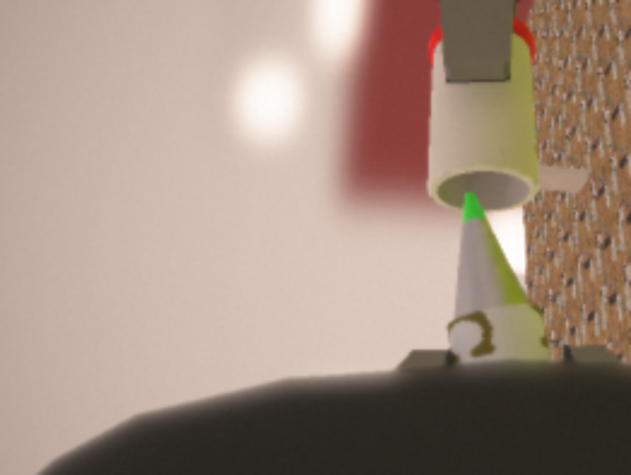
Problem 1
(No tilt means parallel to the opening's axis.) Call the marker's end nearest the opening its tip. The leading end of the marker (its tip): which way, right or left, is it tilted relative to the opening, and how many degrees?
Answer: Left, 10°
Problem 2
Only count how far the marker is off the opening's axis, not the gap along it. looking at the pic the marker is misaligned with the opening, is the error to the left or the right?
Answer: to the left
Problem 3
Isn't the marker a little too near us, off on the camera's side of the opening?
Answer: Yes
